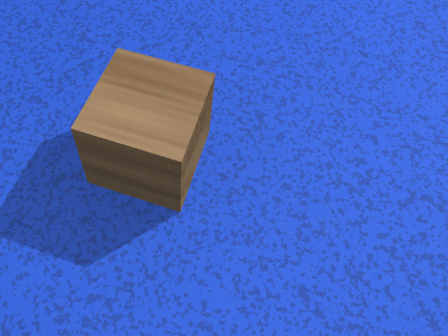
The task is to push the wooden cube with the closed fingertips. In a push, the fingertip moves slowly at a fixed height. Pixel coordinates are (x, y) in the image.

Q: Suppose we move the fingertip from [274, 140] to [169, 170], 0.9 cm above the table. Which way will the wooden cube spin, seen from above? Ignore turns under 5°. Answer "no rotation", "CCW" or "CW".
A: CW
